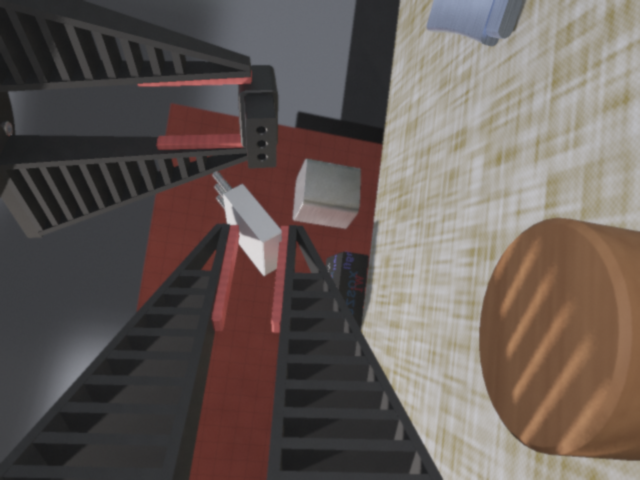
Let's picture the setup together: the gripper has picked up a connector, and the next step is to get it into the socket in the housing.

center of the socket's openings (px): [261, 144]
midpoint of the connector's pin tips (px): [217, 185]
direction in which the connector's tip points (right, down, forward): [-0.59, -0.68, 0.44]
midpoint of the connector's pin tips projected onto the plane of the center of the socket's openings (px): [217, 165]
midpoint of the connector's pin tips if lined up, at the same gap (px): [264, 164]
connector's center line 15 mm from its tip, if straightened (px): [219, 224]

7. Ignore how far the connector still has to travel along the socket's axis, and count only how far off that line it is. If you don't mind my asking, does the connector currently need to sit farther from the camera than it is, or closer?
closer

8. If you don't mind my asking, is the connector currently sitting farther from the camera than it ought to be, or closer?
farther

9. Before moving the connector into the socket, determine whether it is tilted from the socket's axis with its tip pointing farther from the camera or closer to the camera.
closer

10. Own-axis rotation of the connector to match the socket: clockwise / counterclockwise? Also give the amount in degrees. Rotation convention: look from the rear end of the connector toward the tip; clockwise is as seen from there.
2 degrees clockwise

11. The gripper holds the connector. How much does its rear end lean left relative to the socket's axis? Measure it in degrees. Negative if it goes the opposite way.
-28

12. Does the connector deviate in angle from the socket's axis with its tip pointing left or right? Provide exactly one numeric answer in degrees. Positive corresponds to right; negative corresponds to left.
-28

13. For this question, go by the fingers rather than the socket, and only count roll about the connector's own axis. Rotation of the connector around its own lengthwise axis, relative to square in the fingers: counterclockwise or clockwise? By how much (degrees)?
2 degrees clockwise
